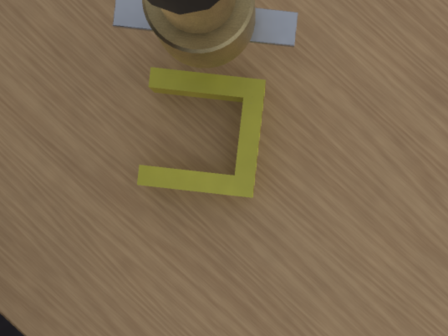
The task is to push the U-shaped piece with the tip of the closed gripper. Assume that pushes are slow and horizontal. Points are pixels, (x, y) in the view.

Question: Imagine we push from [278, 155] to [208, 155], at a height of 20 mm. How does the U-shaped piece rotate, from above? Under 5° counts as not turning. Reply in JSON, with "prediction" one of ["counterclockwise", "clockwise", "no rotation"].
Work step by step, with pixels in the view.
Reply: In the view, it goes mostly left.
The center of mass is at [214, 135].
The push's line passes below the center of mass.
Pushing left, below the center of mass, turns it clockwise.
Answer: {"prediction": "clockwise"}
